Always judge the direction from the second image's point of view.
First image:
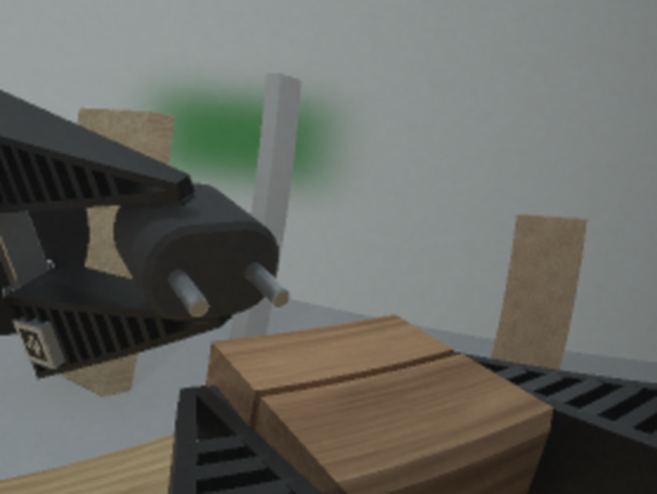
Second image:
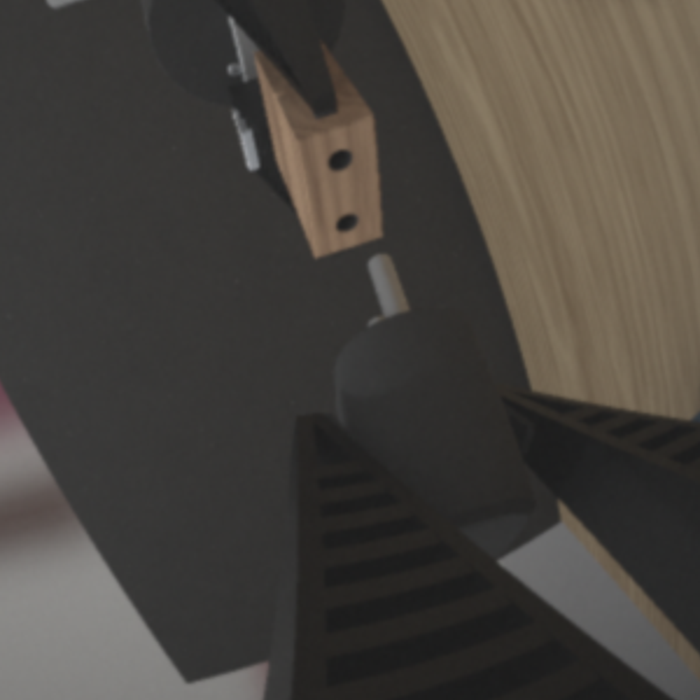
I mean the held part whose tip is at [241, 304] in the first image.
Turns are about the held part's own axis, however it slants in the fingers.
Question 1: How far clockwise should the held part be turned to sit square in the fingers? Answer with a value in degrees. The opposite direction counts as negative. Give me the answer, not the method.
20
